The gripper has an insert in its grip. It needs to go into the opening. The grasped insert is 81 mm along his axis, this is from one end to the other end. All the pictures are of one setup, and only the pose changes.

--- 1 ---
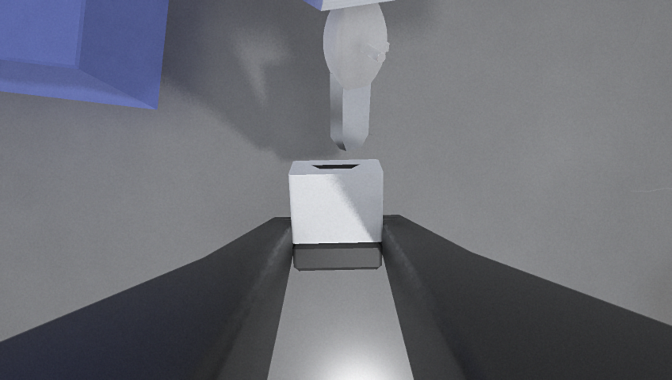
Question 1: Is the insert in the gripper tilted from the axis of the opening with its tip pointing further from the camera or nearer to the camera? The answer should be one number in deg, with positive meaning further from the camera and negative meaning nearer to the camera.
19.8

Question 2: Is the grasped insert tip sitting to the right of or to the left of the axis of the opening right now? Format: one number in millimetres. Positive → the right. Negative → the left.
4

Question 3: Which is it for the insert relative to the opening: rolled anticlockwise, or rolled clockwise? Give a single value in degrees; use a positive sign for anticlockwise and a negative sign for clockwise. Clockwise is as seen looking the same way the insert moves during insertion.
26.7

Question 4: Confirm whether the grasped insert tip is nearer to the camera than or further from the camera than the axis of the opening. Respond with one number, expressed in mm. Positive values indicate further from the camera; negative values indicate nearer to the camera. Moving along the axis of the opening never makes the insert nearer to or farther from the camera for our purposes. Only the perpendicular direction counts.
0
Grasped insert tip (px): (352, 147)
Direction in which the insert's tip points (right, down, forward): [0.00, 0.79, 0.61]

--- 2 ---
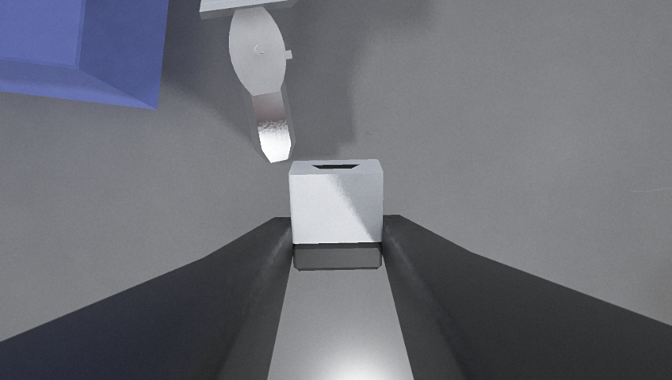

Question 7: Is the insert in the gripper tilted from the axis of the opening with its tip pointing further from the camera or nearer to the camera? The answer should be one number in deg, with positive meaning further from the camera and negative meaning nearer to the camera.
-1.7

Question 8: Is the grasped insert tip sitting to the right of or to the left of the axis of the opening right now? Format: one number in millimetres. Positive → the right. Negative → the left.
-13

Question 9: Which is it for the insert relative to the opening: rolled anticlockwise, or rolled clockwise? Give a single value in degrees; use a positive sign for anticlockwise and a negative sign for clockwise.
14.2

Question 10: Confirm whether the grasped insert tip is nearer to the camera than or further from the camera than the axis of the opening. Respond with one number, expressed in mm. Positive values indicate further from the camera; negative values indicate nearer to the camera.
1
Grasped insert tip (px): (278, 160)
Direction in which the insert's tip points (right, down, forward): [0.16, 0.95, 0.28]

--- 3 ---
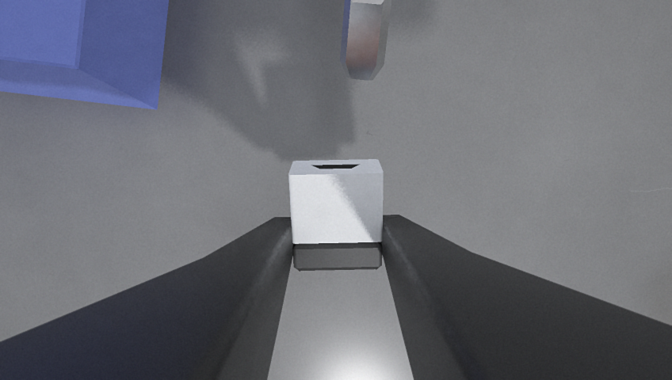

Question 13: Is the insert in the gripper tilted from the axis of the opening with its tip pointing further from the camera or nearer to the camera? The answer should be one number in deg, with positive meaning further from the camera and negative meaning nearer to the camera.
3.8

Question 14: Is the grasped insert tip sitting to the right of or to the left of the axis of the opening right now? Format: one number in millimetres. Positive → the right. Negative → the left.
6

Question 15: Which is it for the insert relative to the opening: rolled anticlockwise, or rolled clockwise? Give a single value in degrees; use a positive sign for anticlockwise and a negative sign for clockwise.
-7.7

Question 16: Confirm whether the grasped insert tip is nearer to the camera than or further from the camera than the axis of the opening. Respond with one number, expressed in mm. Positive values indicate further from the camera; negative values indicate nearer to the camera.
1
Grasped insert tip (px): (359, 79)
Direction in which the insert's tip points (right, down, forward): [-0.08, 0.93, 0.37]

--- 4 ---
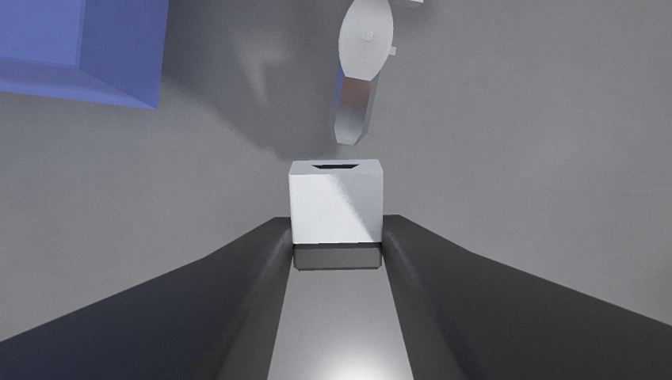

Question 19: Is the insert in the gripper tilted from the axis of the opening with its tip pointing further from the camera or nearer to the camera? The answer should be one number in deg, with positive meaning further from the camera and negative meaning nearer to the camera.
0.0

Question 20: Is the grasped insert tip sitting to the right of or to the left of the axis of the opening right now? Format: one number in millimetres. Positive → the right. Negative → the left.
2

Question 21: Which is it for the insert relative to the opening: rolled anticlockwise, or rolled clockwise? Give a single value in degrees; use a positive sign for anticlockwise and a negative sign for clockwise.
0.0

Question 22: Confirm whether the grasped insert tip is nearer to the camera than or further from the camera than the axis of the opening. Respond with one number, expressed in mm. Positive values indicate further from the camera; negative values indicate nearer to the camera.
5
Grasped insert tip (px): (345, 143)
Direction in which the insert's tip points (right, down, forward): [-0.18, 0.94, 0.30]

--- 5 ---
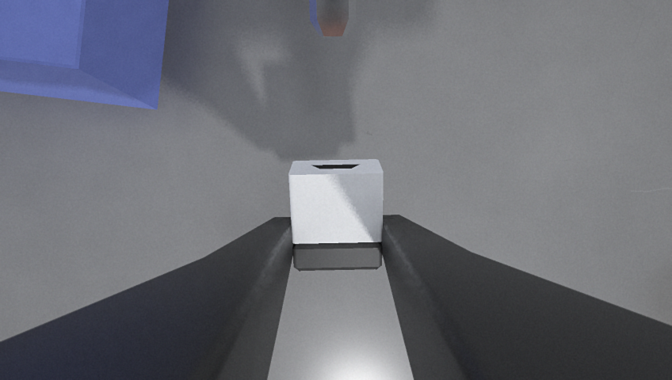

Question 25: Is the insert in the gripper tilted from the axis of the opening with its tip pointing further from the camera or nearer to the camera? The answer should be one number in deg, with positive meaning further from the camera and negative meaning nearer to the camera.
0.0

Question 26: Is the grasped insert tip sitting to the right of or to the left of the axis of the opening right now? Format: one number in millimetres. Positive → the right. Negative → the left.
0

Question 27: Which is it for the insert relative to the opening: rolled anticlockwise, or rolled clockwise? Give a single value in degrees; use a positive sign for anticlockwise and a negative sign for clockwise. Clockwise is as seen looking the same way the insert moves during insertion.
0.0

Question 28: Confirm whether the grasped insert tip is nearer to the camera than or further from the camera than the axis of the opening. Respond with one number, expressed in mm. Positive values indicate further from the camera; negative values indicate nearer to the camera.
0
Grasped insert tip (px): (333, 36)
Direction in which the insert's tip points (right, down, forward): [0.02, 0.95, 0.31]

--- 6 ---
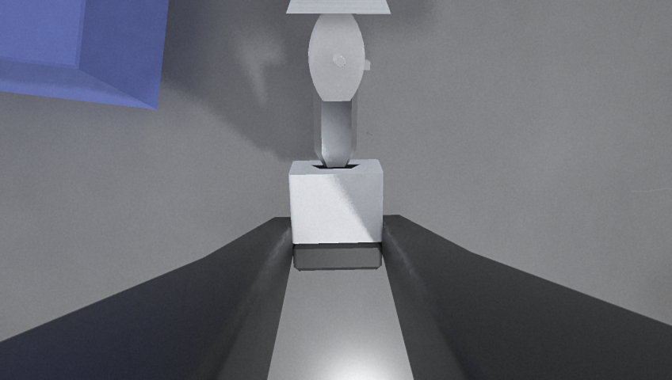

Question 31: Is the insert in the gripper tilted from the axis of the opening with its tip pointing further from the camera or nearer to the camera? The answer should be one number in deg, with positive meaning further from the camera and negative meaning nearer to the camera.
5.3

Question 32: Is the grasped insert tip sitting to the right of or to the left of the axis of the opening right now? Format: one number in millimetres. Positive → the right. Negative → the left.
0

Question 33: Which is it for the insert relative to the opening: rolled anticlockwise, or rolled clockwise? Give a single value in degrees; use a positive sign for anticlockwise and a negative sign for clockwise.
4.6

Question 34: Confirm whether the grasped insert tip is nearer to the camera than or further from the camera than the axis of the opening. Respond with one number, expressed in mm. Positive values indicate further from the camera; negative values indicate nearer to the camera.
0
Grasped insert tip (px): (335, 165)
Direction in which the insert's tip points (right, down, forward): [0.00, 0.92, 0.39]

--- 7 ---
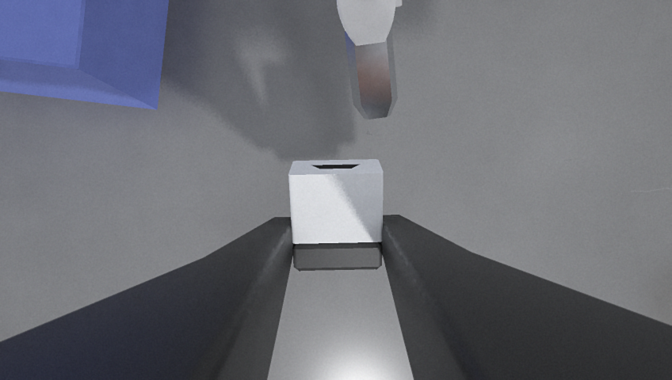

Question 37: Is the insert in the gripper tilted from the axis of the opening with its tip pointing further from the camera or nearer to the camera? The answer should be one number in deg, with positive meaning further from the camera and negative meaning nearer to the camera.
0.6

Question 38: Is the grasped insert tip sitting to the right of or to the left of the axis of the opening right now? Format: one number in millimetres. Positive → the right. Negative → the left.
9

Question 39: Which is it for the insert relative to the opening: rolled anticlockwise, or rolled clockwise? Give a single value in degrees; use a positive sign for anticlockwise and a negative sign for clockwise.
0.0

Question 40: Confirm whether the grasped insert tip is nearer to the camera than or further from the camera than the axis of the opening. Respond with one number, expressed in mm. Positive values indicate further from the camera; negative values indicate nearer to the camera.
-3
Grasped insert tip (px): (377, 117)
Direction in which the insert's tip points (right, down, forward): [0.13, 0.94, 0.31]

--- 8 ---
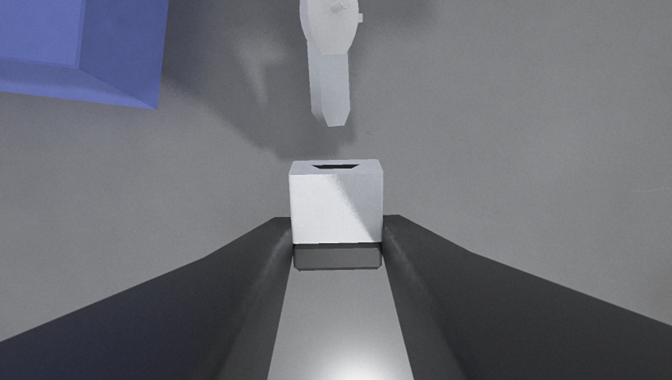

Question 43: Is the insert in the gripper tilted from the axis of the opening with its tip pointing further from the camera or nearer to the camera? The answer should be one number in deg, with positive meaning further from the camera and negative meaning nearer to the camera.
-2.7

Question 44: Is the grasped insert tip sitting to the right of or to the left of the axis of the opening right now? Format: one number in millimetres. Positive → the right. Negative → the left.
0

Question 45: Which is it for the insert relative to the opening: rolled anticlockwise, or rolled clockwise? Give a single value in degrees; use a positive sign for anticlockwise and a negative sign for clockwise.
20.4

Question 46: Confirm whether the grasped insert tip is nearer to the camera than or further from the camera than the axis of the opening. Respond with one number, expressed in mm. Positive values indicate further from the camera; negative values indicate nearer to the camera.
0
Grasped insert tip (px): (335, 125)
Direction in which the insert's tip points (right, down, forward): [0.05, 0.96, 0.26]
